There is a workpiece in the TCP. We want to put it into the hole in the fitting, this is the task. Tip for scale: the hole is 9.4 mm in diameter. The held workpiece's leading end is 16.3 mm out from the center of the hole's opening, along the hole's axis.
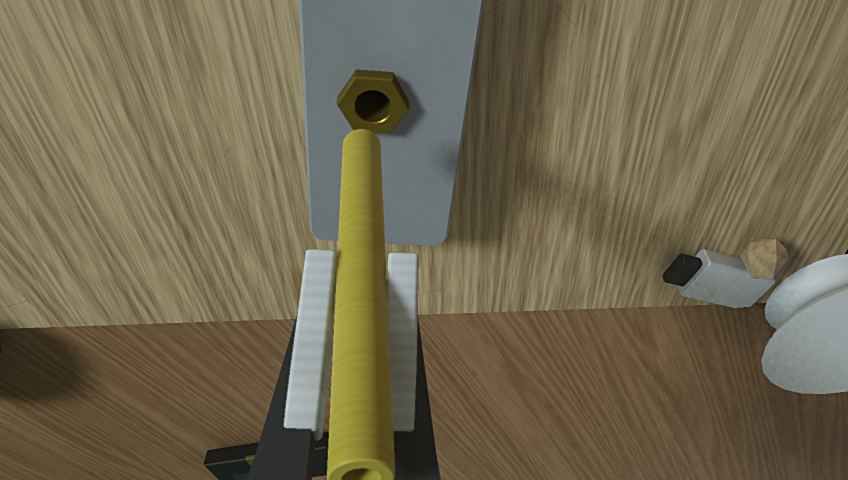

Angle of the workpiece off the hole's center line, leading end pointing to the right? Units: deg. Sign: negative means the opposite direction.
-3
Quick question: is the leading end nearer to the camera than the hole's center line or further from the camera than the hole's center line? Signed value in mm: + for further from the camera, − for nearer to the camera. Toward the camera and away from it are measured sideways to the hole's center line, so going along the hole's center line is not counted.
1
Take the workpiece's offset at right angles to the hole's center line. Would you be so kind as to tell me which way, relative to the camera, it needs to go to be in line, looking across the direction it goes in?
Toward the camera
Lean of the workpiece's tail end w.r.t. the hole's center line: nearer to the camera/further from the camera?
nearer
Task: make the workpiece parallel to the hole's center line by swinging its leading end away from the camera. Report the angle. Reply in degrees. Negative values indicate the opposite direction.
-4
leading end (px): (361,145)
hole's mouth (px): (372,107)
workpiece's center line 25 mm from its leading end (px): (361,207)
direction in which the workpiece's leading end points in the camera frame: [-0.08, -0.63, 0.77]
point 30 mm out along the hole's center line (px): (367,177)
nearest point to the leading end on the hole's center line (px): (369,142)
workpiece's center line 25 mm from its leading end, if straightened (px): (355,213)
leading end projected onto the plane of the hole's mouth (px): (365,109)
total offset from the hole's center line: 2 mm
